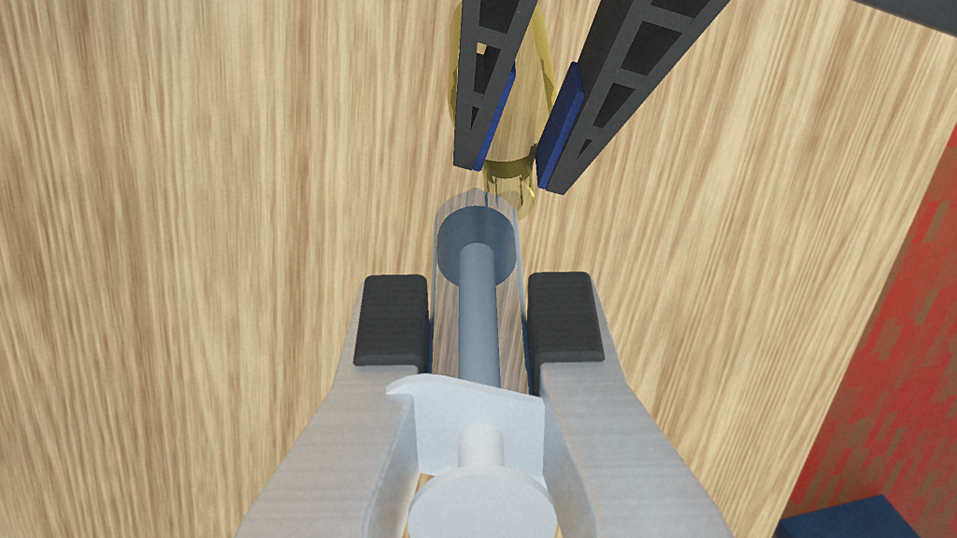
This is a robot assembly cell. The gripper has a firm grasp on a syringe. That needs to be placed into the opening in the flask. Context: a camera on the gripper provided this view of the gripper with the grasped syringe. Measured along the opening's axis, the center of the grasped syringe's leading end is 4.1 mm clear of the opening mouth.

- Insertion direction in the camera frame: [-0.01, -0.58, 0.82]
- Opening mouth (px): (509, 201)
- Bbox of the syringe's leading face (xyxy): [466, 187, 484, 202]
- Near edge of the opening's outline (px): (509, 190)
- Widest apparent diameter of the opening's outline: 27 px
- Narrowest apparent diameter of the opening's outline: 23 px

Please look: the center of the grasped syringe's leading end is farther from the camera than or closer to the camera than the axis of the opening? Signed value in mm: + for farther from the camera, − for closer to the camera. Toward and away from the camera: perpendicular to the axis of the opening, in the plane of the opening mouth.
-4

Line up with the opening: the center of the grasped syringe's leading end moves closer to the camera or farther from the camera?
Farther
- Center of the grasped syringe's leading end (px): (475, 195)
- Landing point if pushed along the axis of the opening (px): (475, 184)
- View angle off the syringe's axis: 30.7°
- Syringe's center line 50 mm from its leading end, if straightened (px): (478, 364)
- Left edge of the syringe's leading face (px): (466, 195)
